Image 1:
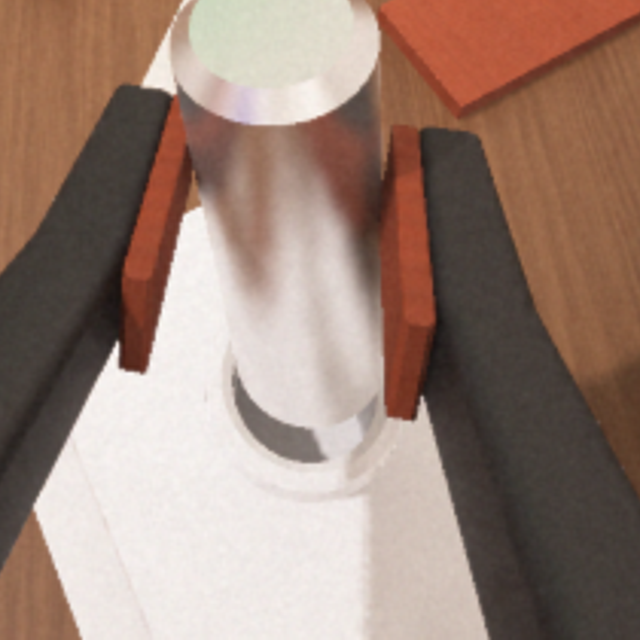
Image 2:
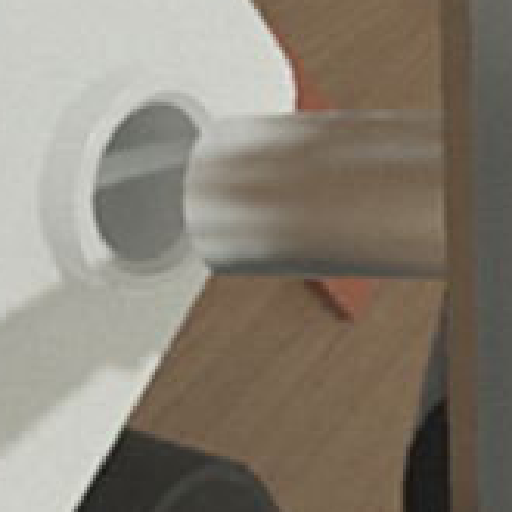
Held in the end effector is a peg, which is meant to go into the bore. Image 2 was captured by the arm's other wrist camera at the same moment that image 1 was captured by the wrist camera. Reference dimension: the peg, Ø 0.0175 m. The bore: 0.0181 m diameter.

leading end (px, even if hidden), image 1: (310, 359)
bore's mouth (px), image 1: (305, 380)
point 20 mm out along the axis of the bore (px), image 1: (319, 323)
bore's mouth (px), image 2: (161, 183)
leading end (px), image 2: (218, 195)
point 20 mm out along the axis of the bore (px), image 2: (309, 214)
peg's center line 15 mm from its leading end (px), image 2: (339, 194)
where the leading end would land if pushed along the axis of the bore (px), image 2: (162, 184)
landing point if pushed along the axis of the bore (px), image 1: (305, 380)

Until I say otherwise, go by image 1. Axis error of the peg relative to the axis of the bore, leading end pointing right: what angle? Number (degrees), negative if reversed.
9

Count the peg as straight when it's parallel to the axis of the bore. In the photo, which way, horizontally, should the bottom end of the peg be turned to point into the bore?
Left

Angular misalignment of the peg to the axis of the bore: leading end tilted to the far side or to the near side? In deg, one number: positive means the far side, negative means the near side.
-5

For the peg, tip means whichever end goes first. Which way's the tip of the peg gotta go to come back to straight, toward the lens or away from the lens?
Away

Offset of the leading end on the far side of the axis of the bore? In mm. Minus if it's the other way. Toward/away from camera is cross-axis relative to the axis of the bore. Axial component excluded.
0.1
